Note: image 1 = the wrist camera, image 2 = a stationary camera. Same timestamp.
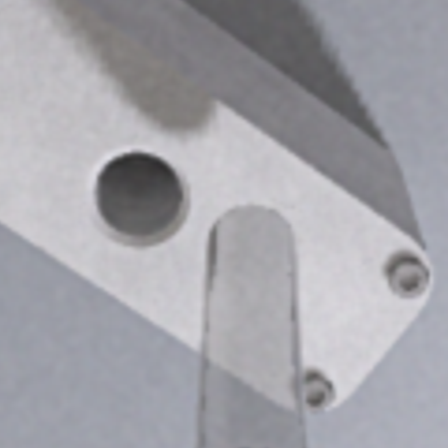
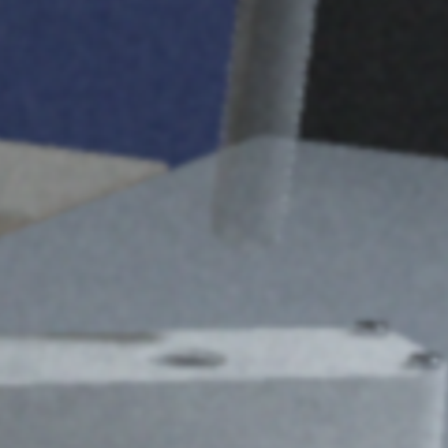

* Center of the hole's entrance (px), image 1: (137, 197)
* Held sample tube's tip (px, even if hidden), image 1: (251, 231)
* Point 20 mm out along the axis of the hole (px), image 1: (131, 239)
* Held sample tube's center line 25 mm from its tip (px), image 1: (251, 306)
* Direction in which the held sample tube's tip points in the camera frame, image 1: [0.00, -0.55, 0.84]
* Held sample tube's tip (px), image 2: (241, 253)
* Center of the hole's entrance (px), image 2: (182, 357)
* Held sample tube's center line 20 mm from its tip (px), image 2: (256, 148)
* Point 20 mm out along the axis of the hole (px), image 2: (188, 249)
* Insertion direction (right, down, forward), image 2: [-0.07, 0.93, 0.35]
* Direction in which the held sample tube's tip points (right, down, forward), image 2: [-0.14, 0.91, 0.40]
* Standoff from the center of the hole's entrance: 16.9 mm
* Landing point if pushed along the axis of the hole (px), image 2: (236, 341)
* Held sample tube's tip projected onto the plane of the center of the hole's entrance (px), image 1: (250, 196)
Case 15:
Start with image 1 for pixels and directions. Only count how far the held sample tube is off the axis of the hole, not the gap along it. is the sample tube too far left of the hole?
no
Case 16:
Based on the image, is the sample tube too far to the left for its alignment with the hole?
No
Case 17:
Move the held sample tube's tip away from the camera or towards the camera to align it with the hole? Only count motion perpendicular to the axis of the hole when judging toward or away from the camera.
Away
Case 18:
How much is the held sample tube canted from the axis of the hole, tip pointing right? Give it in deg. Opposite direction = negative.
0.2
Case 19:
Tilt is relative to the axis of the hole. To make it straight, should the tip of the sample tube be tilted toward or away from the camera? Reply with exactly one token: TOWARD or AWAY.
AWAY
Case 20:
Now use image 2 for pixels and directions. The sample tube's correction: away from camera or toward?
Toward the camera.
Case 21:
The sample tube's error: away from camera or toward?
Away from the camera.
